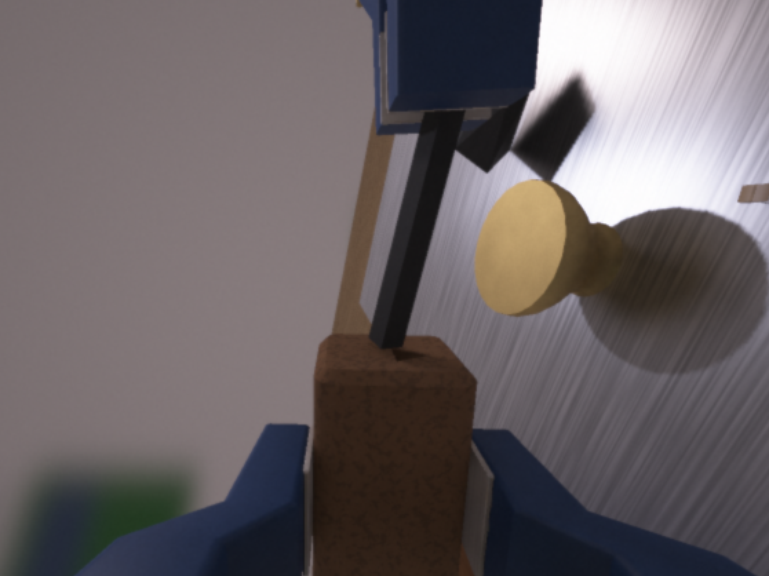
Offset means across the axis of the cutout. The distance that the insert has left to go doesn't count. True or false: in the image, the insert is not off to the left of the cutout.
False
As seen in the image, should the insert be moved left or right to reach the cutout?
Right
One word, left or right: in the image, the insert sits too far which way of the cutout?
left
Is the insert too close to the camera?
No.
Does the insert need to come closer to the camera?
Yes.
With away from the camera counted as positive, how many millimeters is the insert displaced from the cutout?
2.1 mm
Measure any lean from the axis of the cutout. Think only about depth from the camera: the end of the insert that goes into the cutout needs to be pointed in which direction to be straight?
Away from the camera
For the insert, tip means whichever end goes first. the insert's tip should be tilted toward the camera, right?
no
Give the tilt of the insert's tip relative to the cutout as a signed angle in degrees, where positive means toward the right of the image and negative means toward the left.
-11°
